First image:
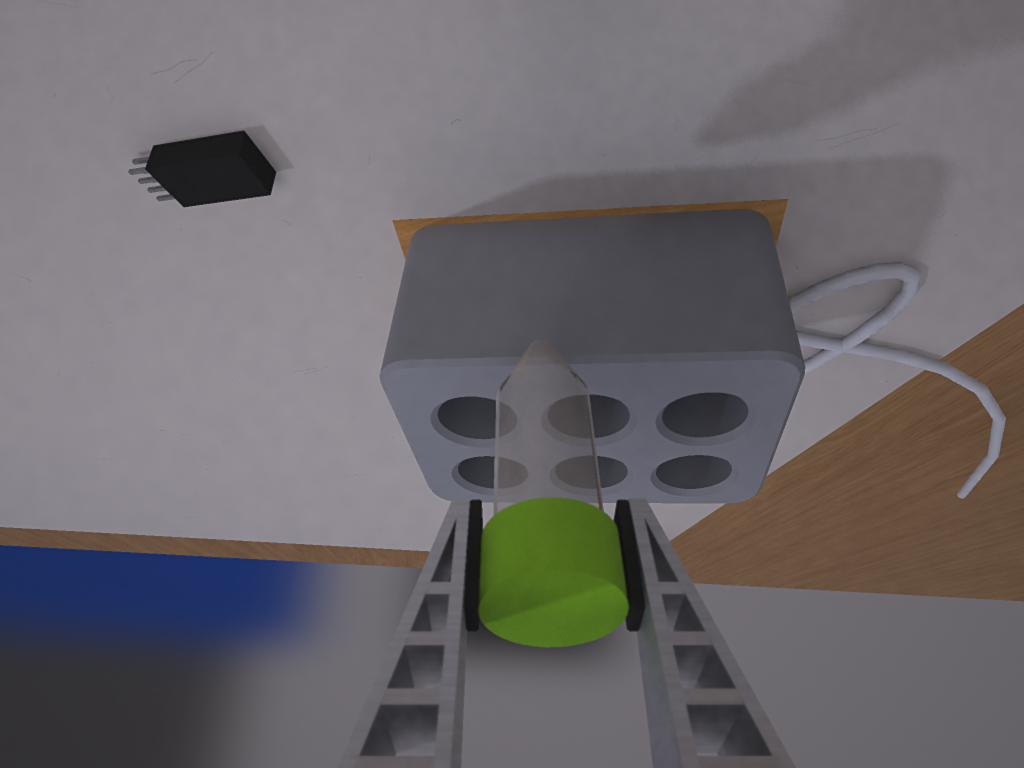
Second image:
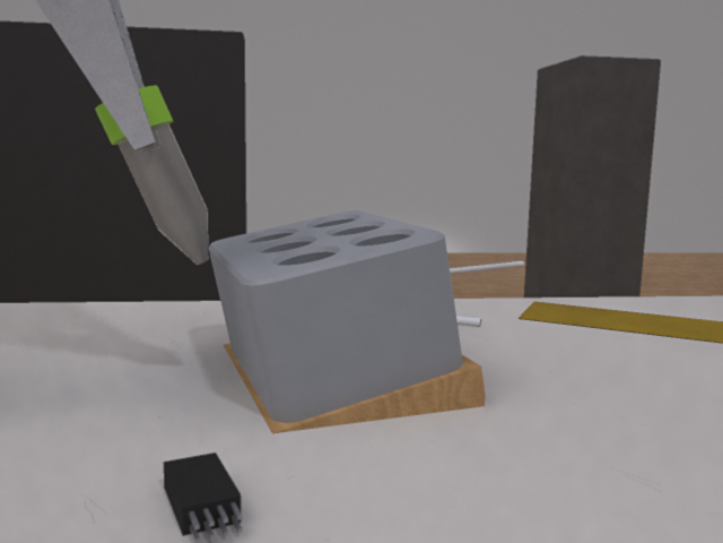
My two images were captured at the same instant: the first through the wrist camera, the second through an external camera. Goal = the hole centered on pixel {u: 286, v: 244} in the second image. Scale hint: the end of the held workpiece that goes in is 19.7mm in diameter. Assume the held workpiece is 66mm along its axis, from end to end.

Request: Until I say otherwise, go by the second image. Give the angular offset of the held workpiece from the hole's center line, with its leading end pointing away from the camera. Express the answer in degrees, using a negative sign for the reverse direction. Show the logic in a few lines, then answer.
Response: If it were straight, the held workpiece would be seen about 80° from end-on
It's seen about 84° from end-on
Its tail end leans 84 - 80 = 4° farther from the camera, so its leading end points closer to the camera
So: -4
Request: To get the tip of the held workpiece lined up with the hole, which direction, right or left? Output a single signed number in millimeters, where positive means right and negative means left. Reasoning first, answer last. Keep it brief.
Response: Leading end at (202, 262), hole at (286, 244)
Gap along the axis ≈ 2.6 mm
Pushed straight in, it lands at (204, 268)
Its miss has a component of 85.3 px left
Scale that way ≈ 2.53 px/mm
Offset = 85.3 / 2.53 = 33.7 mm
So: 33.7
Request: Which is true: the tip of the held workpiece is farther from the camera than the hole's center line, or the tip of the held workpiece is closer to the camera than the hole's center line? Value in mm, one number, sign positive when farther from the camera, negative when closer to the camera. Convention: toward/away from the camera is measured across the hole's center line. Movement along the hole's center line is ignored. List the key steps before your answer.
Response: The second image: leading end at (202, 262), hole at (286, 244)
The first image: leading end at (540, 347), hole at (588, 422)
Let g be the gap along the axis, d the offset away from the second image's camera, and s the offset to the right in the second image
s ≈ -33.7 mm
In the second image it looks -0.5 mm out along the axis: 0.98 g + 0.18 d + 0.01 s = -0.5
In the first image it looks -11.0 mm across the axis (right is positive): 0.99 d - 0.12 s = -11.0
Solving: g = 2.6 mm, d = -15.2 mm
So: -15.2
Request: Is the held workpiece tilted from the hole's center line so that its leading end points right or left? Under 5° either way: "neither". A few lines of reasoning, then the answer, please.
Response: Leading end at (202, 262)
30 mm back along its center line: (169, 189)
If it were straight, that would be at (184, 185)
The difference has a component of 16.6 px left
At about 2.74 px/mm, that's 16.6 / 2.74 = 6.1 mm
Its tail end leans asin(6.1 / 30) = 12° that way, so its leading end points right
So: right
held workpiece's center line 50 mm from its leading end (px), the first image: (549, 527)
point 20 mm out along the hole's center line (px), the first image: (588, 487)
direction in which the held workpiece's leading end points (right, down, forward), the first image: [0.00, -0.67, 0.74]
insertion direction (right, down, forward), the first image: [0.06, -0.80, 0.59]
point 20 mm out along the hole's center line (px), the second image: (276, 197)
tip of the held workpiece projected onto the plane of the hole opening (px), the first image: (540, 338)
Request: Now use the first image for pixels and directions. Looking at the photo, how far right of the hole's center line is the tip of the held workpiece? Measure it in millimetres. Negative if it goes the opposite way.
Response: -12.4
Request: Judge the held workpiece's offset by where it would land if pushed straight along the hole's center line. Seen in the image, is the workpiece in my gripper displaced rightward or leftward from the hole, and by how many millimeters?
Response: Leftward, 12.4 mm
